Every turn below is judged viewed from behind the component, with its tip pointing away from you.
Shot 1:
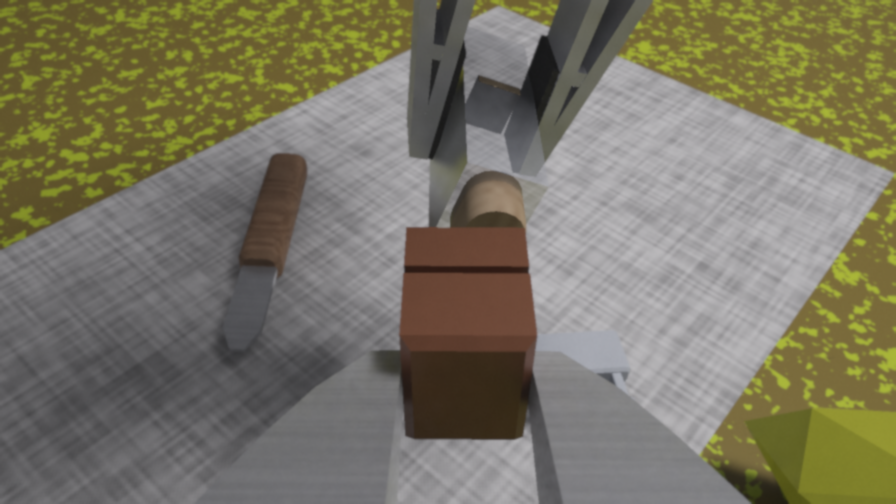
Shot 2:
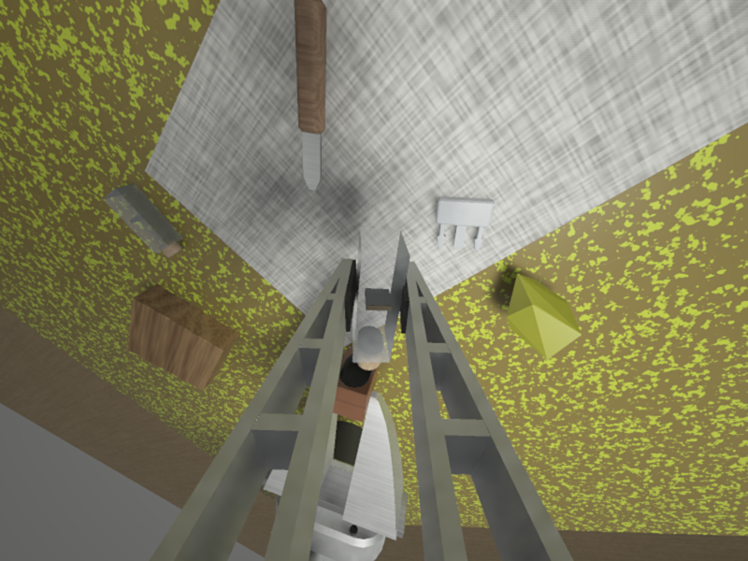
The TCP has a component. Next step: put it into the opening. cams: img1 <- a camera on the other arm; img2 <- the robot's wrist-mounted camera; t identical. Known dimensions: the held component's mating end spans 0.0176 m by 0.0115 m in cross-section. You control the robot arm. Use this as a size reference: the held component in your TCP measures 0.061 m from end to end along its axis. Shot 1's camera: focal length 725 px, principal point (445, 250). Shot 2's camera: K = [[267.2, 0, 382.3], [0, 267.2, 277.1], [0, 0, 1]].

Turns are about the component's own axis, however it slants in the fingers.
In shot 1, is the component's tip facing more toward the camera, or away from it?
Toward

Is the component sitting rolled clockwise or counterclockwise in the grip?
Counterclockwise

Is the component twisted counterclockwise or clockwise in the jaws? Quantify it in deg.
6° counterclockwise
